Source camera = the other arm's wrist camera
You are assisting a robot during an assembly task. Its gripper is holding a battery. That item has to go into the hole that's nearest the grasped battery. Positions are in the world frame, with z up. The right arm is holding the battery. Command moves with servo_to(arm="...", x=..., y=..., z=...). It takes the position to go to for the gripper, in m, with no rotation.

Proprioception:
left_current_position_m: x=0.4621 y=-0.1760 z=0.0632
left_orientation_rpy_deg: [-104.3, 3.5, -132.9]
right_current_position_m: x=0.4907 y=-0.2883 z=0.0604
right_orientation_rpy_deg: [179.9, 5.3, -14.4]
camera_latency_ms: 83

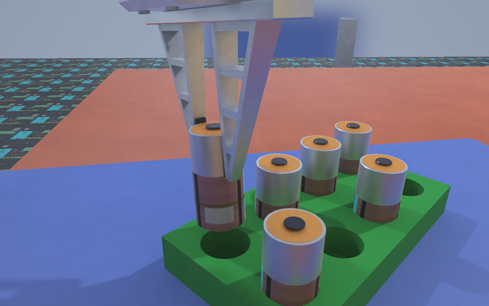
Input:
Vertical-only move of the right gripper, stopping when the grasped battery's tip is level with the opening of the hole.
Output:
servo_to(arm="right", x=0.4907, y=-0.2883, z=0.0508)
